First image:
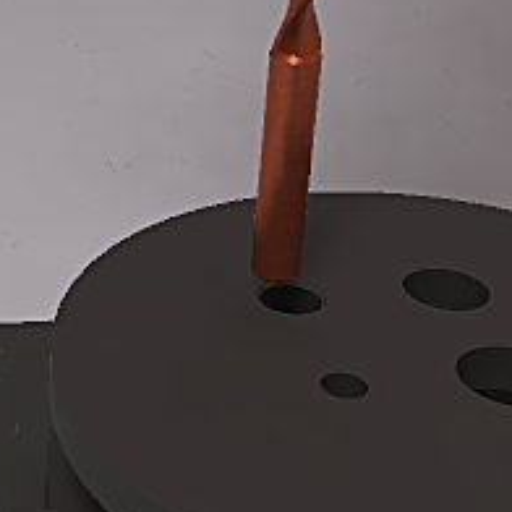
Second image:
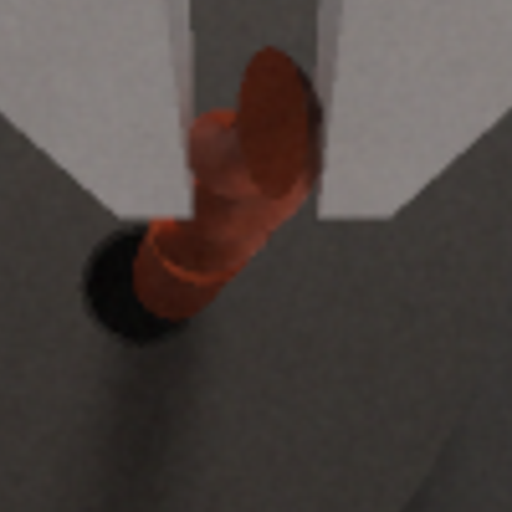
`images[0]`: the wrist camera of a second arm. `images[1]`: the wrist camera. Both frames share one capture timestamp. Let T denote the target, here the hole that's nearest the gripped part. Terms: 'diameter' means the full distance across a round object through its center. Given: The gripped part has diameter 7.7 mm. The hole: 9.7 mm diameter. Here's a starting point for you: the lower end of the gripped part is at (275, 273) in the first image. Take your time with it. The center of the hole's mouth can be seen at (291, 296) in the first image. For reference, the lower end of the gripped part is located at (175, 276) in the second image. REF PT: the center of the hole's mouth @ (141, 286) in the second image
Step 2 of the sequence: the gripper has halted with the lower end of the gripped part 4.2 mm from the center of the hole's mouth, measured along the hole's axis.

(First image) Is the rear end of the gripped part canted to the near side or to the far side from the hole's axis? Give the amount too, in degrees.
1 degree to the near side
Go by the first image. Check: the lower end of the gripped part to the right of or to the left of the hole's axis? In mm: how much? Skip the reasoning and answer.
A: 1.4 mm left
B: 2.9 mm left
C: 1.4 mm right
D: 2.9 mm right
B
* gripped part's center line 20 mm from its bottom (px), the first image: (285, 159)
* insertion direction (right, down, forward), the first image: [-0.01, 0.91, 0.41]
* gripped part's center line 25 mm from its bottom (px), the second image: (193, 247)
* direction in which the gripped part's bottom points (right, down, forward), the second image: [-0.10, 0.10, 0.99]
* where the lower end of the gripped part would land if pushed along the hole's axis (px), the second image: (172, 280)
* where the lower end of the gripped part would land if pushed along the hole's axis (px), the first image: (272, 296)
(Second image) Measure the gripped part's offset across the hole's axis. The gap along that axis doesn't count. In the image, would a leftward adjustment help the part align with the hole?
Yes
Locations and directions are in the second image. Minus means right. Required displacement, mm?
2.9 mm
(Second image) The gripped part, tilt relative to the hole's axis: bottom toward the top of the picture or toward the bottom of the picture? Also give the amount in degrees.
1 degree down
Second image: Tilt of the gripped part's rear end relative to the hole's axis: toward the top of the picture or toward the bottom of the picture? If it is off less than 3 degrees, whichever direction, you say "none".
none
